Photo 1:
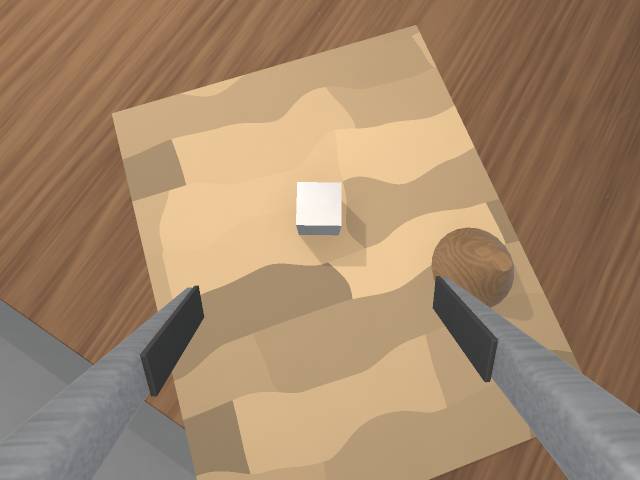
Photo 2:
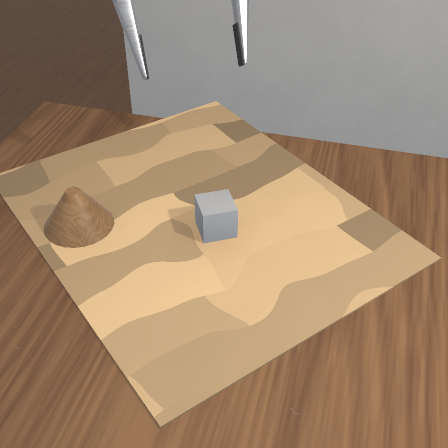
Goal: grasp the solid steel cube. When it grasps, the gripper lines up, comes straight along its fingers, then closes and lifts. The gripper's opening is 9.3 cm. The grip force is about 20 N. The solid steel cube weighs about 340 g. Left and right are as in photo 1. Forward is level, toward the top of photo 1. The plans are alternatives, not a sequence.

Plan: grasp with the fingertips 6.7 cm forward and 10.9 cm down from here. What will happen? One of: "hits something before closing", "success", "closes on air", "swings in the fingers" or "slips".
success

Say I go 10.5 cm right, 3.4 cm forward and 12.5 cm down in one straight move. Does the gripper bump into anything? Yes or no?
Yes

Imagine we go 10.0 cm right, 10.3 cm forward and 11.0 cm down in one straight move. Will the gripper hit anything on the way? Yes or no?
No

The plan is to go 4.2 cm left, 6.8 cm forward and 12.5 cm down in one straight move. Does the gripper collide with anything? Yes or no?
Yes

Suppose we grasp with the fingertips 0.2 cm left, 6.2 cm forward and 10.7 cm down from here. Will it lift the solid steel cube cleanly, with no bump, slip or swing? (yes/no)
yes

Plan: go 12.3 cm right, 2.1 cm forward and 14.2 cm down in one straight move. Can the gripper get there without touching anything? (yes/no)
no

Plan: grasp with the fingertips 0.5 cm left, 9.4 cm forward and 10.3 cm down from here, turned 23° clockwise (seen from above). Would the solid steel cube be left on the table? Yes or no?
Yes

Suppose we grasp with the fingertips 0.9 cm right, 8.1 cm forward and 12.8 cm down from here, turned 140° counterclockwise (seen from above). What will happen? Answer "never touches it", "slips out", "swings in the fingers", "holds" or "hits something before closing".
slips out

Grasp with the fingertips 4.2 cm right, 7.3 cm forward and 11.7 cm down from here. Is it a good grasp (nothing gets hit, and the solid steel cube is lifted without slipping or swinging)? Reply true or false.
false

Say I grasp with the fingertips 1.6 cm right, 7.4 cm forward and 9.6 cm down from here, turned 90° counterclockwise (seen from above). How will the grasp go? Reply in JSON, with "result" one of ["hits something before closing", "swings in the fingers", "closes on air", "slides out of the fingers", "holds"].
{"result": "closes on air"}

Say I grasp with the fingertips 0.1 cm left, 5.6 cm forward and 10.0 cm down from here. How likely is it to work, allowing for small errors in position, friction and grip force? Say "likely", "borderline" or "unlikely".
unlikely

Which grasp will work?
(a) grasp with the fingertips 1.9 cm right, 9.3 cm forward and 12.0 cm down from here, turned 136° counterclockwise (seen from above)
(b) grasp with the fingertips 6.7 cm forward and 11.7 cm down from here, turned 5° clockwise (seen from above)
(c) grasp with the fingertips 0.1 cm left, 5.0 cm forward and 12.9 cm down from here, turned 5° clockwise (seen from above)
(b)
